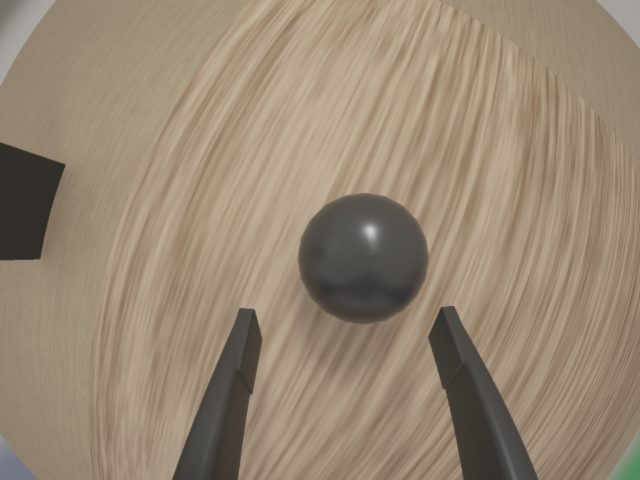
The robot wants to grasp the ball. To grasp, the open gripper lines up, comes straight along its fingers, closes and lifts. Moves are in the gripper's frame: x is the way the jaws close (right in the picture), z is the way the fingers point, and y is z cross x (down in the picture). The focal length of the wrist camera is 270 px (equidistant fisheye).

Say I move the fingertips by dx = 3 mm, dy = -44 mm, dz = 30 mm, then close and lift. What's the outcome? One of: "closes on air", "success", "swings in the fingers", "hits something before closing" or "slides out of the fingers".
slides out of the fingers

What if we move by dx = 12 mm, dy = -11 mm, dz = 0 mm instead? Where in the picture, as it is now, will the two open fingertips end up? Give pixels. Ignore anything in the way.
[286, 308] and [466, 303]

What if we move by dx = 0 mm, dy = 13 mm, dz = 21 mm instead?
[270, 308] and [415, 307]

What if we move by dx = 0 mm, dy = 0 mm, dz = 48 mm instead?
[275, 254] and [407, 254]

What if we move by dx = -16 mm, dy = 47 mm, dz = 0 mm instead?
[245, 375] and [379, 378]

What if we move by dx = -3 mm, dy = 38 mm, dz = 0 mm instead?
[266, 370] and [407, 368]
